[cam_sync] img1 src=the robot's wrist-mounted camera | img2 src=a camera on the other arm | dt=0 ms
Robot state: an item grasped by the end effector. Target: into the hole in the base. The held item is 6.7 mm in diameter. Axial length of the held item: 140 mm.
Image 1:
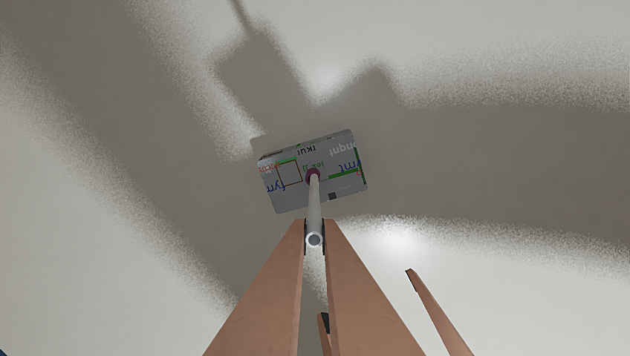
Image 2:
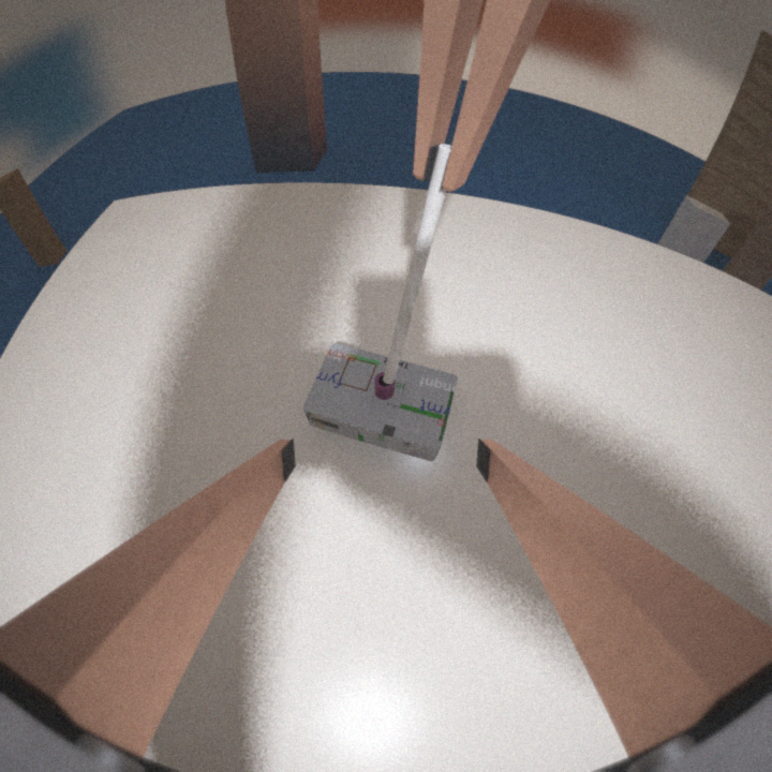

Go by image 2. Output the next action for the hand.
Swing the item's tail end 7° left and 6° closer to the camera, pivoting on its tip. Shift the item 2 mm left and 1 mm closer to the camera. Then slide it straight in.
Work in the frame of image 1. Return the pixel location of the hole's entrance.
(312, 179)
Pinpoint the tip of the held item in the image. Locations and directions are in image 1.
(314, 177)
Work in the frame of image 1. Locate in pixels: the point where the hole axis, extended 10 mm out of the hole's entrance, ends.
(311, 183)
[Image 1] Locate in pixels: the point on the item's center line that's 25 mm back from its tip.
(314, 183)
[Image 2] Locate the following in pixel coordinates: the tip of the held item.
(388, 379)
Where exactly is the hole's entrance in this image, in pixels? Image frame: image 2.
(384, 380)
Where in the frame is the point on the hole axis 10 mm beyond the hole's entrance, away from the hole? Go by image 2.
(385, 371)
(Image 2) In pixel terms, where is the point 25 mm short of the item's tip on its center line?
(395, 352)
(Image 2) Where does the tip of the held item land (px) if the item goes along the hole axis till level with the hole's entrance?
(388, 379)
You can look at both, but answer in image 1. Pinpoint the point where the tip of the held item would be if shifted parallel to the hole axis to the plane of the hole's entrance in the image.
(314, 177)
